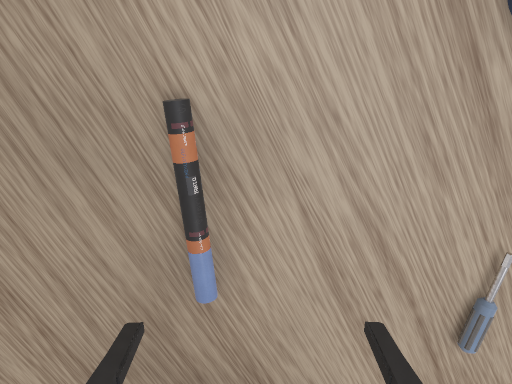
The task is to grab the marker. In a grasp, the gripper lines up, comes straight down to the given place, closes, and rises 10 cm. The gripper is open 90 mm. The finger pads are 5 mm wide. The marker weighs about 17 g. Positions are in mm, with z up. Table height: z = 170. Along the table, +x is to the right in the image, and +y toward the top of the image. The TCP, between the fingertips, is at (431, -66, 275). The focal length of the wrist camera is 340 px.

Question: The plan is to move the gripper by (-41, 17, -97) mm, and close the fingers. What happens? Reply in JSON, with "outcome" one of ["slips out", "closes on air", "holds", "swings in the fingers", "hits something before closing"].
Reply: {"outcome": "holds"}

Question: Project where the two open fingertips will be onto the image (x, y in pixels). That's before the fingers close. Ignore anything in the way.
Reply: (123, 201) and (260, 201)

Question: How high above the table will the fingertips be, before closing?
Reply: 8 mm

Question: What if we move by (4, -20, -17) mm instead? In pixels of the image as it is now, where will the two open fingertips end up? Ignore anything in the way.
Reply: (167, 335) and (356, 334)

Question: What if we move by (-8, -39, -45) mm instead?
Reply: (162, 325) and (319, 325)

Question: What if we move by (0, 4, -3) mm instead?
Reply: (145, 314) and (363, 314)
